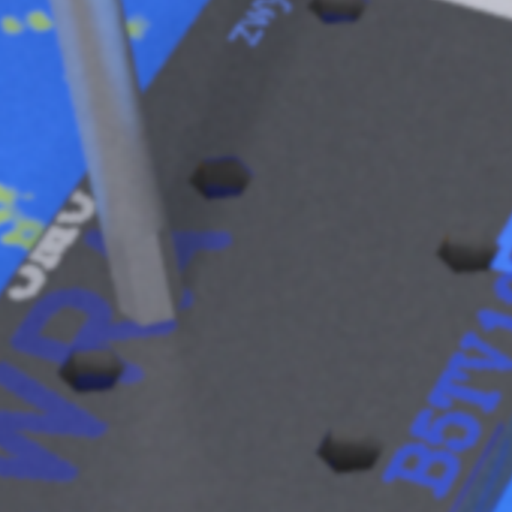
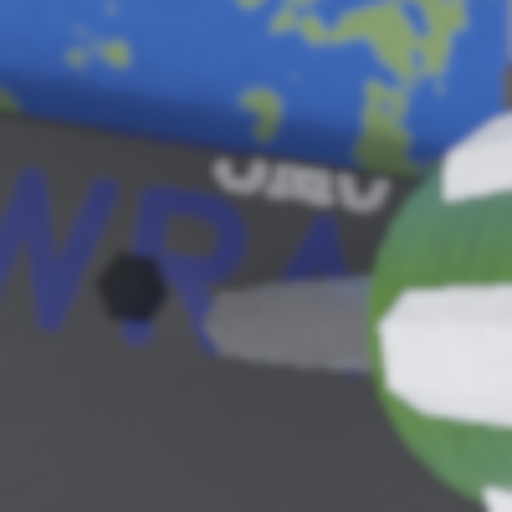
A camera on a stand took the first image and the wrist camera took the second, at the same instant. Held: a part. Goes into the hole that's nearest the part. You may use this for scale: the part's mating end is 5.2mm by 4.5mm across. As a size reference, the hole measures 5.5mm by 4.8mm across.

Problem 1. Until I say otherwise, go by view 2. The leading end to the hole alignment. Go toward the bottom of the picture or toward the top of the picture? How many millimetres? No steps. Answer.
up, 3 mm

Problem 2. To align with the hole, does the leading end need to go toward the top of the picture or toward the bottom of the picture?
up

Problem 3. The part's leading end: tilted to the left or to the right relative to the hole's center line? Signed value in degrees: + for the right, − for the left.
-1

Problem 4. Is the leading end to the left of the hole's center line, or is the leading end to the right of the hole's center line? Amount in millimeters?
right, 7 mm

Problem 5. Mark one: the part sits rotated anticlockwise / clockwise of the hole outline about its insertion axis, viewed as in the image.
anticlockwise

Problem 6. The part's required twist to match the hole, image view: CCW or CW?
CW

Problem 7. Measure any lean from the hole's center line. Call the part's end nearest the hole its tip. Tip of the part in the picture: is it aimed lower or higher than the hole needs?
lower
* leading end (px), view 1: x=153, y=306
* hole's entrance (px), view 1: x=92, y=369
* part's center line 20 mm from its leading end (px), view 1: x=113, y=124
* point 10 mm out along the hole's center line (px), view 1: x=78, y=283
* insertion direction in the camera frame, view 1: [-0.07, 0.67, 0.74]
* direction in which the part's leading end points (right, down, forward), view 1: [-0.01, 0.69, 0.72]
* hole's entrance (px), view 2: x=134, y=287
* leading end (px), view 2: x=238, y=323
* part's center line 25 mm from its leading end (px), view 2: x=300, y=323
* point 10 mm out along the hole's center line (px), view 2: x=149, y=295
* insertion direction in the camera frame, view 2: [-0.31, -0.13, 0.94]
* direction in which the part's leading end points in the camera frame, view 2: [-0.33, -0.07, 0.94]
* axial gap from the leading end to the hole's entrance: 0 mm
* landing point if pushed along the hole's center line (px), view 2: x=237, y=323
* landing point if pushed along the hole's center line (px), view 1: x=153, y=308

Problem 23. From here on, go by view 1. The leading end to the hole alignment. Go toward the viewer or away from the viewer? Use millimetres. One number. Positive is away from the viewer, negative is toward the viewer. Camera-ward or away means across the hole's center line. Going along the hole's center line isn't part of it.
-6

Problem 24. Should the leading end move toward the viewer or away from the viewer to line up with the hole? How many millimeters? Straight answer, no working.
toward, 6 mm
